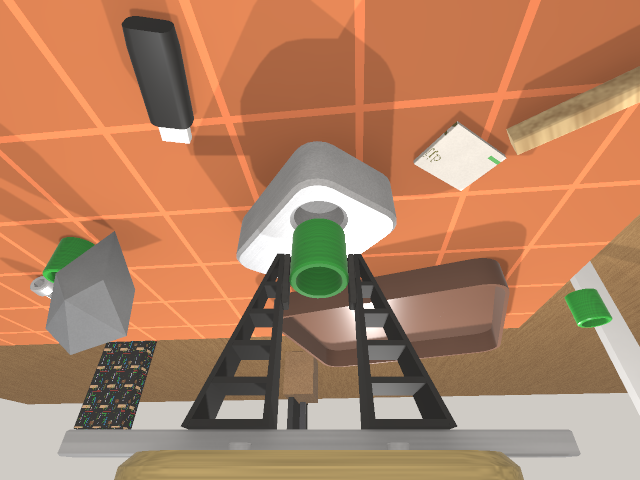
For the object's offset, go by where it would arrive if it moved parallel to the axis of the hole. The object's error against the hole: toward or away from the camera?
Toward

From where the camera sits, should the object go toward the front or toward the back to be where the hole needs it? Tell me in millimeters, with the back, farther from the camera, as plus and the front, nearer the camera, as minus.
+2.8 mm

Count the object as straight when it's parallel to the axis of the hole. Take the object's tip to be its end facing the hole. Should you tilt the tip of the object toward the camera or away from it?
toward
